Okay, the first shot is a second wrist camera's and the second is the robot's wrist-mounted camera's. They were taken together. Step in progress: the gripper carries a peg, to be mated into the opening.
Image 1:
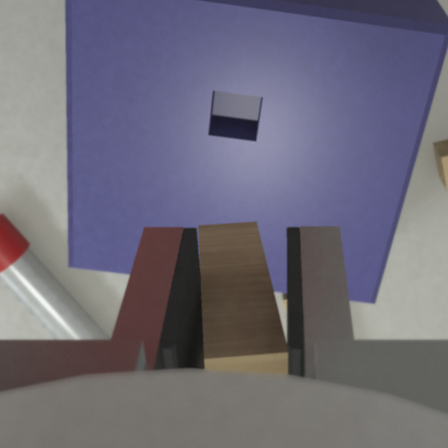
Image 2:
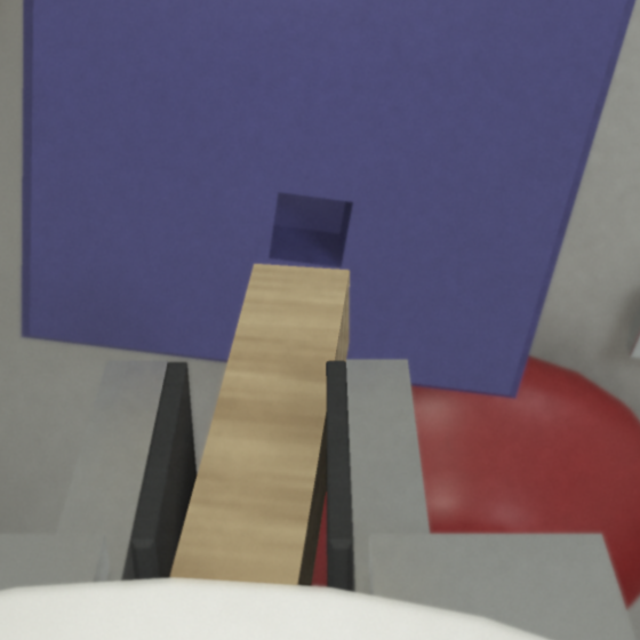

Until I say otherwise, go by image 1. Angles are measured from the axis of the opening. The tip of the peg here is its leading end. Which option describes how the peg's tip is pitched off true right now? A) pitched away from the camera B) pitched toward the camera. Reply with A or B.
A
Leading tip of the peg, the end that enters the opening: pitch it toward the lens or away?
Toward the lens
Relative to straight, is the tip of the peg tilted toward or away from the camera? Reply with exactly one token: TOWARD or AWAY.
AWAY
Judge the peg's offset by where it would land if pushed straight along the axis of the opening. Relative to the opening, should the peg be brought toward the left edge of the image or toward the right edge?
It should be brought toward the left edge.
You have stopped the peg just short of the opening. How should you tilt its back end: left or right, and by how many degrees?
Left, 6°
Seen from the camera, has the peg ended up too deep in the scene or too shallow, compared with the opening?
Too deep
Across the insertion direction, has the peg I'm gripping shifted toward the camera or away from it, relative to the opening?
It has shifted away from the camera.
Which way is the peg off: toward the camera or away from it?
Away from the camera, 9.0 mm.
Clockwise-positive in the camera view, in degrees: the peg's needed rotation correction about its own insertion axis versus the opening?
9°
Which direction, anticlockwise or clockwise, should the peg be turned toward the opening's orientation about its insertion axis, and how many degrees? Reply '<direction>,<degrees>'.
clockwise,9
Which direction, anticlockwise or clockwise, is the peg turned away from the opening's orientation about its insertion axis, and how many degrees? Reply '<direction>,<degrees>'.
anticlockwise,9
